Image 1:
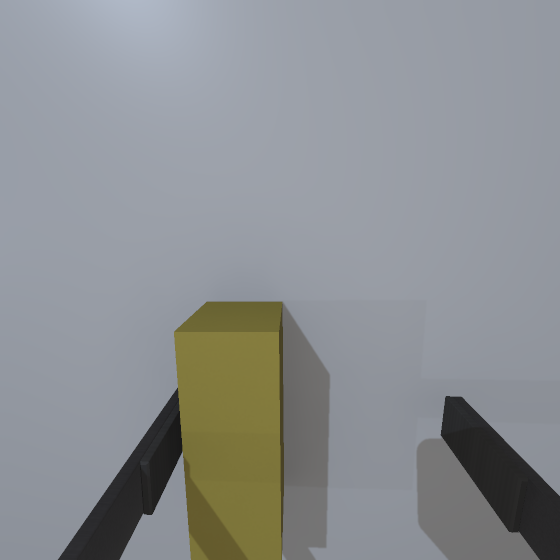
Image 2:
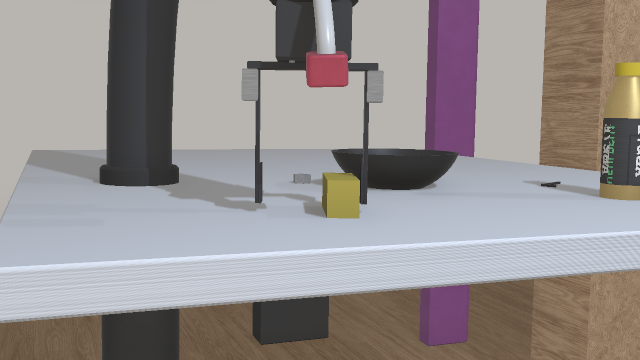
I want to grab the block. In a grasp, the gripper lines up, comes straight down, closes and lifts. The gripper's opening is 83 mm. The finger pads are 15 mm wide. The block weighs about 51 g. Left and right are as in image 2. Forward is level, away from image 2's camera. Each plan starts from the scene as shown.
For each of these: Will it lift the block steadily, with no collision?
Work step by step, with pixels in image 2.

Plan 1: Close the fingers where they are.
Open fingertips: [261, 202] and [359, 203]
Their height above the table: 8 mm
Way in: clear.
The fingers overlap it by 23 mm from their tips.
Width at the pads: 25 mm
Once gripped, the pads press on it head-on.
Weight: about 51 g
Center of mass: [339, 194], 1 mm horizontally from the middle of where it's gripped
The pads can hold that.
Answer: Yes.

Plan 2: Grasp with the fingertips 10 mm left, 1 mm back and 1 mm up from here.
Open fingertips: [250, 201] and [348, 202]
Their height above the table: 8 mm
Way in: a finger hits the block at [350, 175].
Answer: No.
